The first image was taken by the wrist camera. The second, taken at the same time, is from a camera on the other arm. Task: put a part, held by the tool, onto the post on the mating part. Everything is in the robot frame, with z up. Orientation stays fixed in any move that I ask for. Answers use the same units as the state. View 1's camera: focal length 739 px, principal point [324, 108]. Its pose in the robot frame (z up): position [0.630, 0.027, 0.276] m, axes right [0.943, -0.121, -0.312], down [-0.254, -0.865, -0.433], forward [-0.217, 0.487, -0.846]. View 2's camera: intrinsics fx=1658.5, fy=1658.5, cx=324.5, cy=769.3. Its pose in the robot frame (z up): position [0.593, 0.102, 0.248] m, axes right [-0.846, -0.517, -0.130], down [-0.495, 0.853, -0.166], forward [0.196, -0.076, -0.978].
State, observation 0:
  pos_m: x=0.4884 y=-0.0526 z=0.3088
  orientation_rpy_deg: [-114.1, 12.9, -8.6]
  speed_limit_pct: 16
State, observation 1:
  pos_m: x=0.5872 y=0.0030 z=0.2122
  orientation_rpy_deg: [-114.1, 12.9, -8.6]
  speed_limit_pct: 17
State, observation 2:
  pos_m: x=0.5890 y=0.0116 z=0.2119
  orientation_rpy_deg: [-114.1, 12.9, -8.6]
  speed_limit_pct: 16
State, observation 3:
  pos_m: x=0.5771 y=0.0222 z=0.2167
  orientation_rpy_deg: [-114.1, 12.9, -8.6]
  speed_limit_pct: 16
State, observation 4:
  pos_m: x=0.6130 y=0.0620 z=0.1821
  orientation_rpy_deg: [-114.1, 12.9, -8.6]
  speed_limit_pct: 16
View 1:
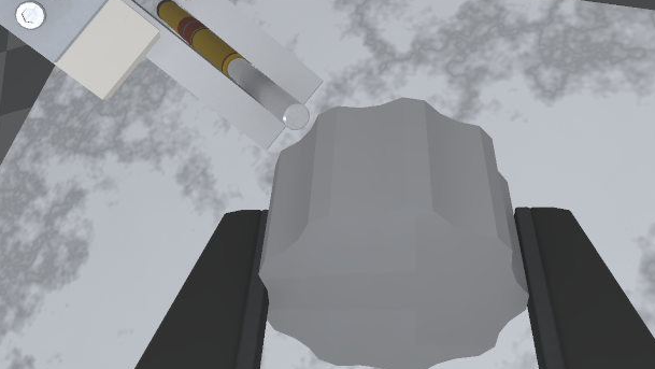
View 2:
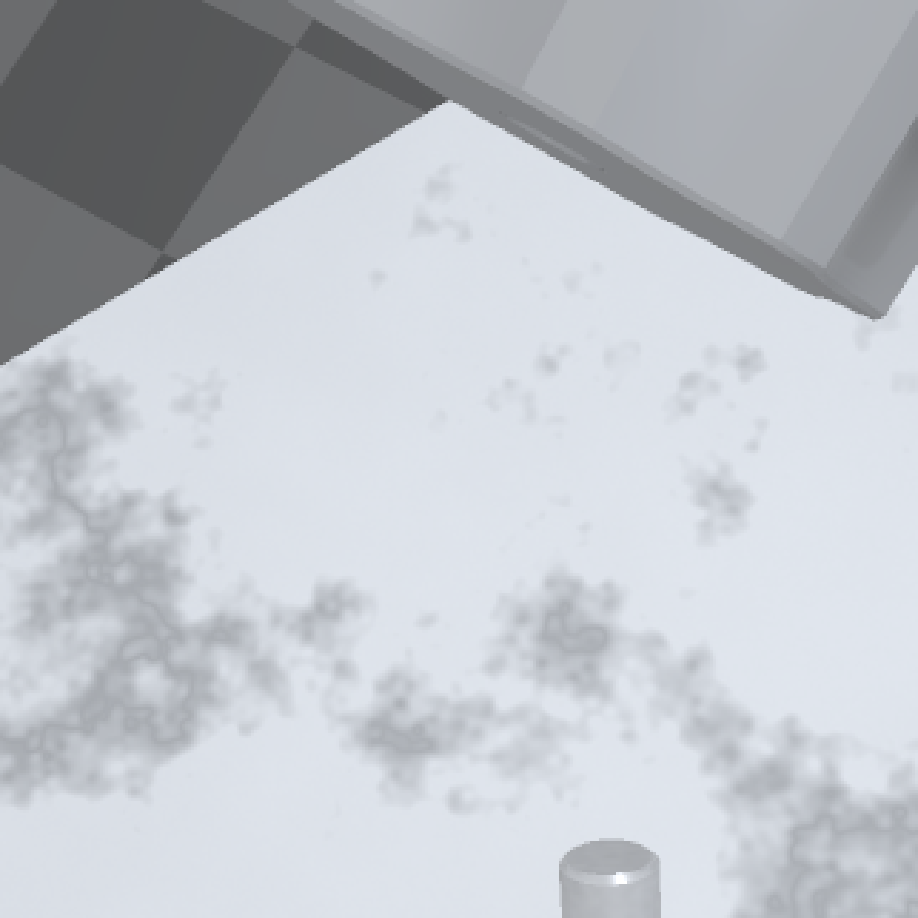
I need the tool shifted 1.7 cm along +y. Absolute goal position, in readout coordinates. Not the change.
x=0.6130 y=0.0790 z=0.1821
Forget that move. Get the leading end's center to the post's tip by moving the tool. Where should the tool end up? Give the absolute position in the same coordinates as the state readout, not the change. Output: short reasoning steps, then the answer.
Now at x=0.6130 y=0.0620 z=0.1821
Move by x=-0.0175 y=0.0245 z=-0.0170
x: 0.6130 - 0.0175 = 0.5955
y: 0.0620 + 0.0245 = 0.0865
z: 0.1821 - 0.0170 = 0.1651
Final answer: x=0.5955 y=0.0865 z=0.1651
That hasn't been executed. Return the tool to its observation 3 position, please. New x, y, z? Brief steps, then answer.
Now at x=0.6130 y=0.0620 z=0.1821
Move by x=-0.0359 y=-0.0398 z=0.0346
x: 0.6130 - 0.0359 = 0.5771
y: 0.0620 - 0.0398 = 0.0222
z: 0.1821 + 0.0346 = 0.2167
Final answer: x=0.5771 y=0.0222 z=0.2167
